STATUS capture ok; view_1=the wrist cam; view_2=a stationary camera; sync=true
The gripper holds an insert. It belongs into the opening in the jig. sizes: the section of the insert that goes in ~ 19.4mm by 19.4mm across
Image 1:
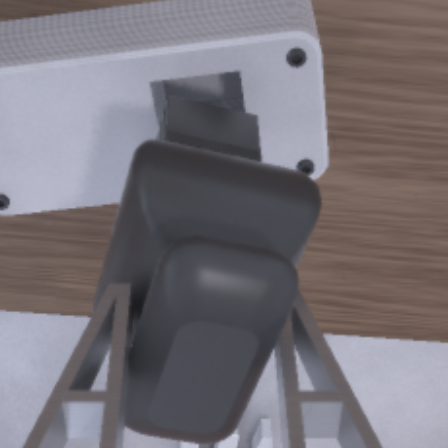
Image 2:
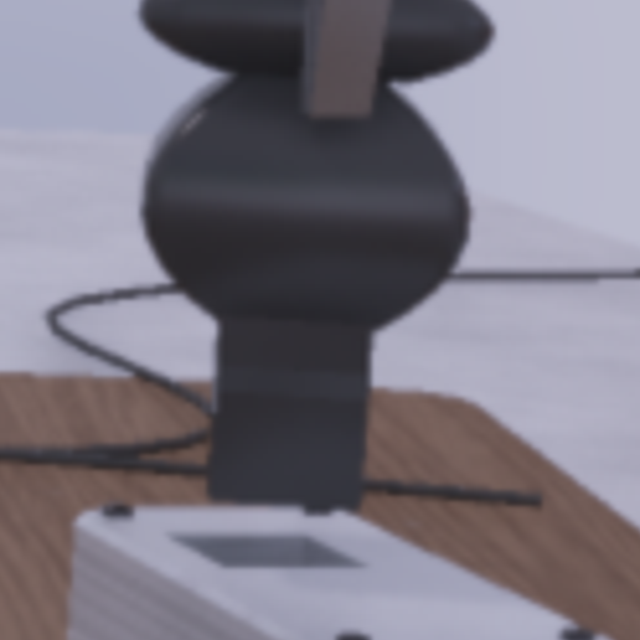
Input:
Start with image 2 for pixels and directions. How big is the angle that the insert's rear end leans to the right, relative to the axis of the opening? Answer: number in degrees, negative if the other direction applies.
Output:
0
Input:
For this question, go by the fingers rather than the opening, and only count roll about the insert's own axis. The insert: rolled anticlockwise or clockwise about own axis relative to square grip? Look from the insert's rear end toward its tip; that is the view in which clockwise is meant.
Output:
clockwise
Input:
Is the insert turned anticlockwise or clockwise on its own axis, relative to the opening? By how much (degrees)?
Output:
23° clockwise
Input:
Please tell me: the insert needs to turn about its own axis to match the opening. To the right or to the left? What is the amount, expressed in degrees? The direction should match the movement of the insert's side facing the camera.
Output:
23° right
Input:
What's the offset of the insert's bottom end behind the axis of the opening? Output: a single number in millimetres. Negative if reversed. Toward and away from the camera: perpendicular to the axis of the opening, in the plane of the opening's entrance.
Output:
0.7
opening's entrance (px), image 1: [200, 114]
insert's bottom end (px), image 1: [201, 139]
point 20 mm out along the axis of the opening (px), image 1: [200, 167]
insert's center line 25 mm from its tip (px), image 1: [201, 211]
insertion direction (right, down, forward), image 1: [0.00, -0.63, 0.78]
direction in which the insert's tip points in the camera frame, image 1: [0.00, -0.63, 0.78]
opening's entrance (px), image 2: [266, 550]
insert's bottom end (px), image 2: [282, 494]
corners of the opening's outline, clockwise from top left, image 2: [164, 535], [304, 533], [369, 566], [225, 569]
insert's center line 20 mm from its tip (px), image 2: [293, 338]
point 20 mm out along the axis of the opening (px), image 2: [276, 395]
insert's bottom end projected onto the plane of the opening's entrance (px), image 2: [278, 550]
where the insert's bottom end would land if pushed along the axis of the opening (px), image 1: [201, 121]
